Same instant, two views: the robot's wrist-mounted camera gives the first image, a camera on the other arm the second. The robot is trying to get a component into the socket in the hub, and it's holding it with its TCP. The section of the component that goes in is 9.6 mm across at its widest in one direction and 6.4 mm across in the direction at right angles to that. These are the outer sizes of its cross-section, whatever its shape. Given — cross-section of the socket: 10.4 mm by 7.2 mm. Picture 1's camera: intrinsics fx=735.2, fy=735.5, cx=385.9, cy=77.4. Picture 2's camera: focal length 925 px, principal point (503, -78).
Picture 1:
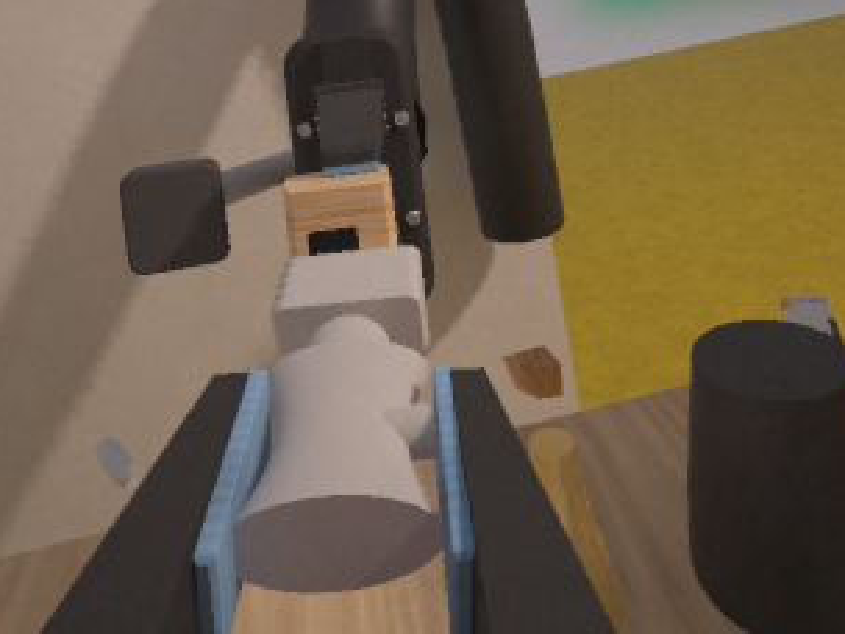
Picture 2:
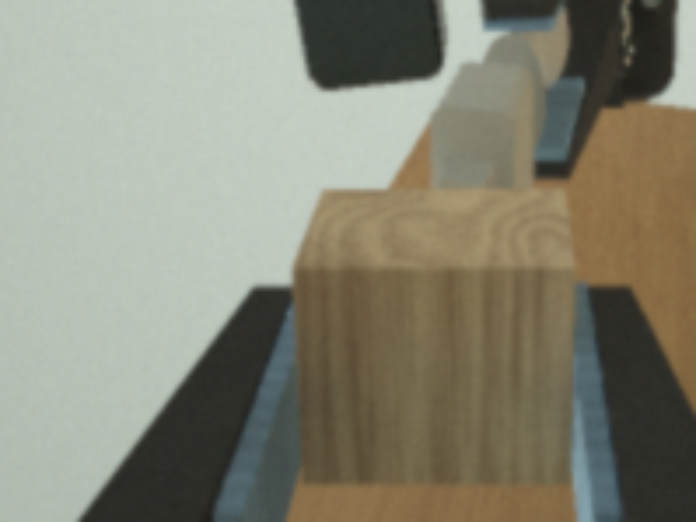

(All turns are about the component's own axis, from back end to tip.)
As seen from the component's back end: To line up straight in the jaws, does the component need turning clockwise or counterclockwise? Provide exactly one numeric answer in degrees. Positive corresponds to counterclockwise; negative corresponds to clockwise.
-5.1
